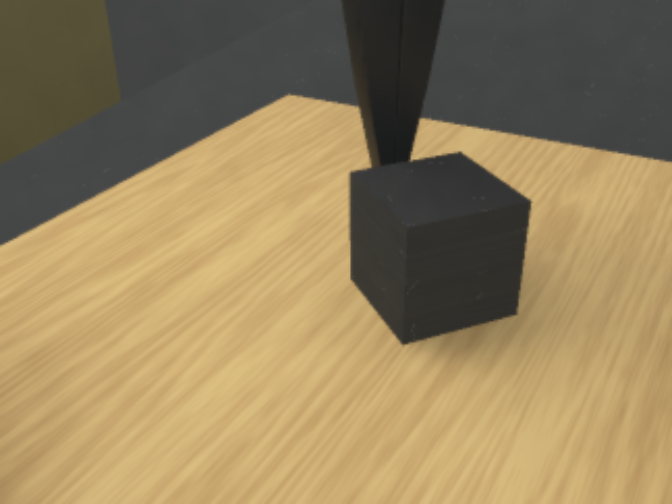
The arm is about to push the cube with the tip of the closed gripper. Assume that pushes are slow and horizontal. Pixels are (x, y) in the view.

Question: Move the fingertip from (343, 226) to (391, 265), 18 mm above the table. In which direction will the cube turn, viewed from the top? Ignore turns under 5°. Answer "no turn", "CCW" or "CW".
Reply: CCW
